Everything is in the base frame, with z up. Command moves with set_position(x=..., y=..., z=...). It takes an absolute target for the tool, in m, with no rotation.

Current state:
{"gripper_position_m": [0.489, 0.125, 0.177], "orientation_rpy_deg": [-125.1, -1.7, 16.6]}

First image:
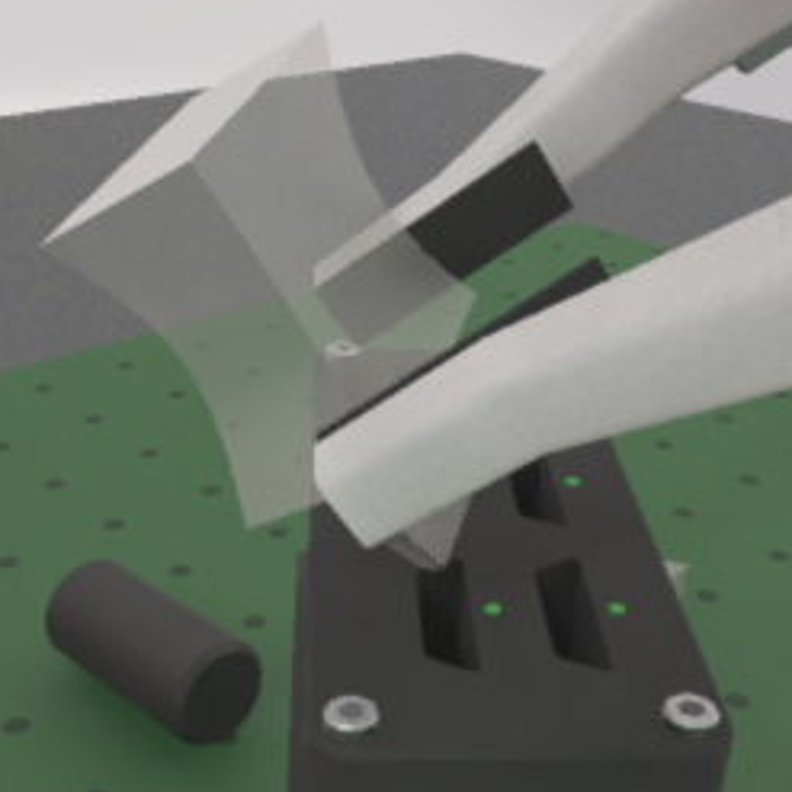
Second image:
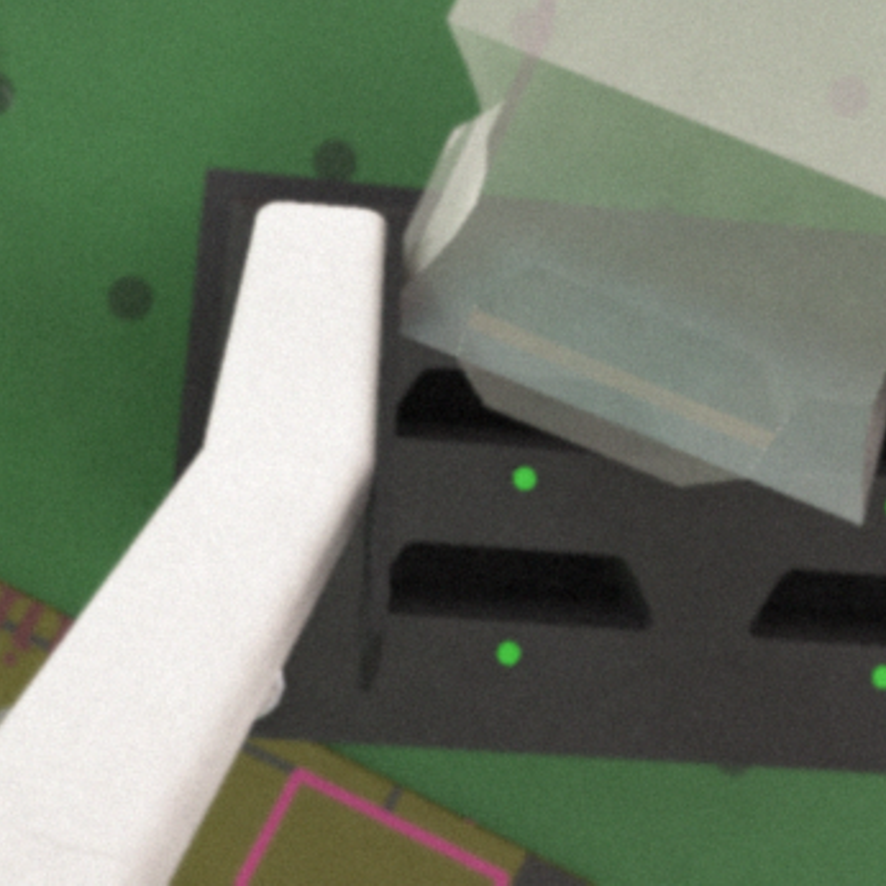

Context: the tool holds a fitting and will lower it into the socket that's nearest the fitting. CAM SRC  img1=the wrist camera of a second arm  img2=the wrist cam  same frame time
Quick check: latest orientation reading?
[-125.1, -1.7, 16.6]

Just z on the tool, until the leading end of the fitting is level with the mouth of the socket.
set_position(x=0.489, y=0.125, z=0.167)

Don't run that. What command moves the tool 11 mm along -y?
set_position(x=0.489, y=0.114, z=0.177)
